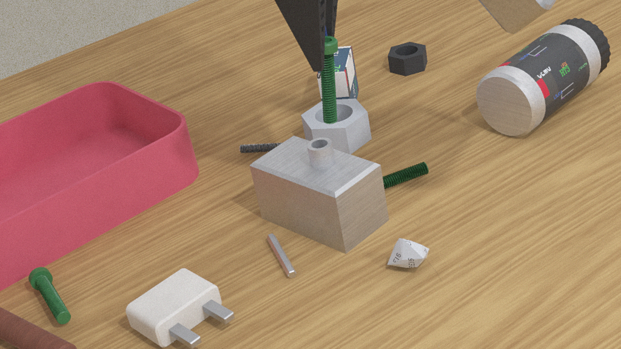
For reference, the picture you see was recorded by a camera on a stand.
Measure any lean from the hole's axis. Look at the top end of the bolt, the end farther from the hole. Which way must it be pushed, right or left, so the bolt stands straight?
Left
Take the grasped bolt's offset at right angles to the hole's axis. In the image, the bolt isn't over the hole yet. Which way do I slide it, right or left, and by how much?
Left, 8.2 mm
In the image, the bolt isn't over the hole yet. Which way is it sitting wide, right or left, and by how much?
Right, 8.2 mm
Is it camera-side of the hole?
No.
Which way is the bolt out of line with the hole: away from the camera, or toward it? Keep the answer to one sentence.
It is out of line away from the camera.
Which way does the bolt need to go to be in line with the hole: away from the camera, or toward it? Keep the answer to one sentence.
It needs to go toward the camera.
